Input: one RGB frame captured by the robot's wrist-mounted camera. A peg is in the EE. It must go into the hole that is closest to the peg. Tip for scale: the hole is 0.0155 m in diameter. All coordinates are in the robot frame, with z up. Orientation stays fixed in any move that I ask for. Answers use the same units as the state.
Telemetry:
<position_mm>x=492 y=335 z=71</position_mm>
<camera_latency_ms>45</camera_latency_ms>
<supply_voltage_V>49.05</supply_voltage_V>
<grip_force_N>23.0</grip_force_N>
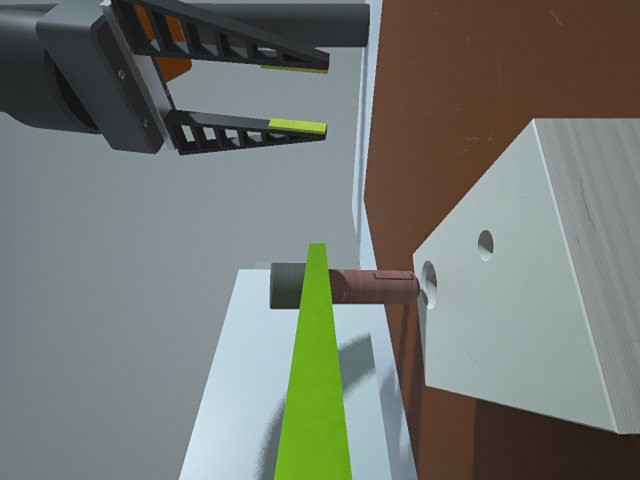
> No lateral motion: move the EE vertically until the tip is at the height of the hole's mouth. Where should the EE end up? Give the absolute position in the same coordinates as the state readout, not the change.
x=492 y=335 z=68

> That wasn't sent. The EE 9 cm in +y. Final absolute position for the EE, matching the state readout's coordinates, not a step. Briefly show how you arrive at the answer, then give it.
Now at x=492 y=335 z=71
Move by x=0 y=90 z=0
x: 492 + 0 = 492
y: 335 + 90 = 425
z: 71 + 0 = 71
Final answer: x=492 y=425 z=71
